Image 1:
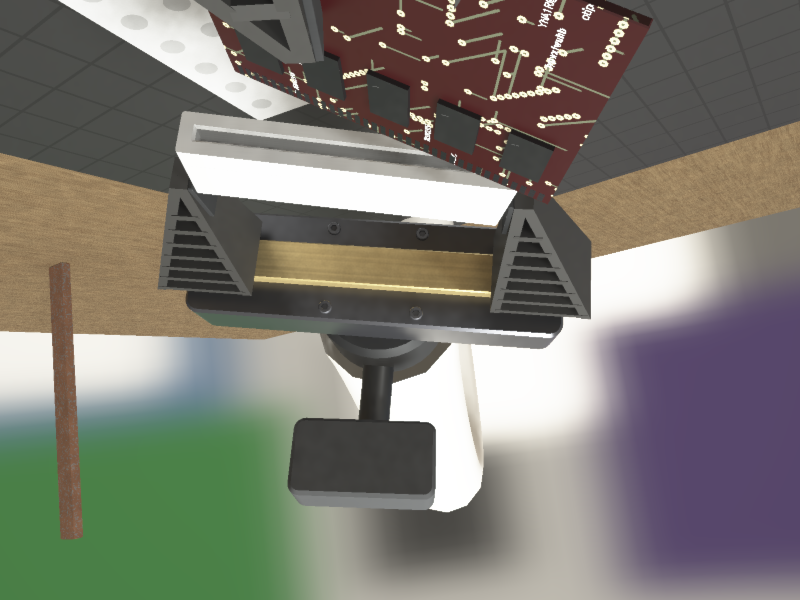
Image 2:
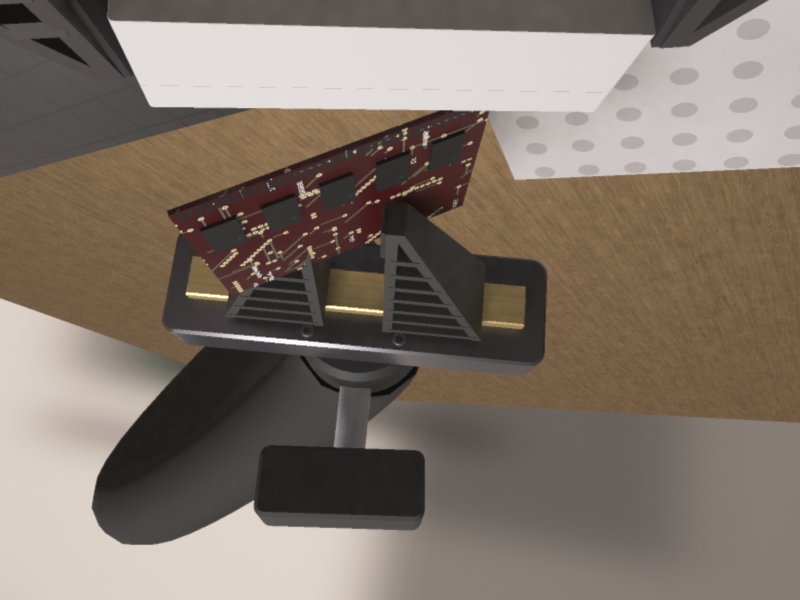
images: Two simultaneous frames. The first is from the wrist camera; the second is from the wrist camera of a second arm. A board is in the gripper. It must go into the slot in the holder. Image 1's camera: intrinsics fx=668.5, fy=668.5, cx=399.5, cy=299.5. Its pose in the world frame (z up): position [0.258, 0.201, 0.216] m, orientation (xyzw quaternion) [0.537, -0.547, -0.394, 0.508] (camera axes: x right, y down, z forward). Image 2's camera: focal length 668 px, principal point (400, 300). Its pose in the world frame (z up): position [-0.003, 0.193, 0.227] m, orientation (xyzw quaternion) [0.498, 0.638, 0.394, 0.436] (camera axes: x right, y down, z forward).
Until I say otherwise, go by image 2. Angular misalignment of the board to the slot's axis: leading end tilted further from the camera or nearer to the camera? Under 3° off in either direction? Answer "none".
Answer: none
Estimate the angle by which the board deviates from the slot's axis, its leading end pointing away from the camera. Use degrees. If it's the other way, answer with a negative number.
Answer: 1
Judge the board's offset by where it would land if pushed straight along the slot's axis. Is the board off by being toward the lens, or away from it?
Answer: Toward the lens, 6 mm.
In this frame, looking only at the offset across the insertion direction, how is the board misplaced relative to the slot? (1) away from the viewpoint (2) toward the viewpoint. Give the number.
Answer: 2
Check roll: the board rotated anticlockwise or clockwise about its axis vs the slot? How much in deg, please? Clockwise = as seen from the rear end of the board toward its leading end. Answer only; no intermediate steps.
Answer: 20° clockwise
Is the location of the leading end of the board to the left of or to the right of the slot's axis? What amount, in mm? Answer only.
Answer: 8 mm left
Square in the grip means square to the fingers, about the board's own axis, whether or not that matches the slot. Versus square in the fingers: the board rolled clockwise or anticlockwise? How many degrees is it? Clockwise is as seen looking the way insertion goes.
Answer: 28° clockwise
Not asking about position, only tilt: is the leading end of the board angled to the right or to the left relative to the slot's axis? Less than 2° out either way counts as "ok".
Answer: Left
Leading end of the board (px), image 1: (389, 133)
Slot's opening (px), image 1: (351, 151)
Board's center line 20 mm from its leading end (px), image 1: (386, 83)
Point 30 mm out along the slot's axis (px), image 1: (353, 82)
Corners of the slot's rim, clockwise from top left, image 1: (197, 127), (503, 163), (502, 174), (195, 139)
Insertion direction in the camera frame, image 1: [-0.08, 0.25, 0.97]
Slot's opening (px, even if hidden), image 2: (380, 82)
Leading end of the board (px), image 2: (335, 151)
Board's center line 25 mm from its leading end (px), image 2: (342, 199)
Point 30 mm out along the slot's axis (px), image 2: (369, 153)
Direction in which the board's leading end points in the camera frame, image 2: [0.02, -0.26, -0.96]
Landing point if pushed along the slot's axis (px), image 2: (337, 104)
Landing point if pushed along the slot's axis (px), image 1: (383, 172)
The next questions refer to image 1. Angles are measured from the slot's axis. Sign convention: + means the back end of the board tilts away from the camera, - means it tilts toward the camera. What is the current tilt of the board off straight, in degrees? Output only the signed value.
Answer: -2
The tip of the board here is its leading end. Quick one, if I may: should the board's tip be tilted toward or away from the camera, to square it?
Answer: Toward
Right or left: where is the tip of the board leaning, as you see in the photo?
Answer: right
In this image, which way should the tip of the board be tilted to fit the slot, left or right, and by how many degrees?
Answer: Left, 5 degrees
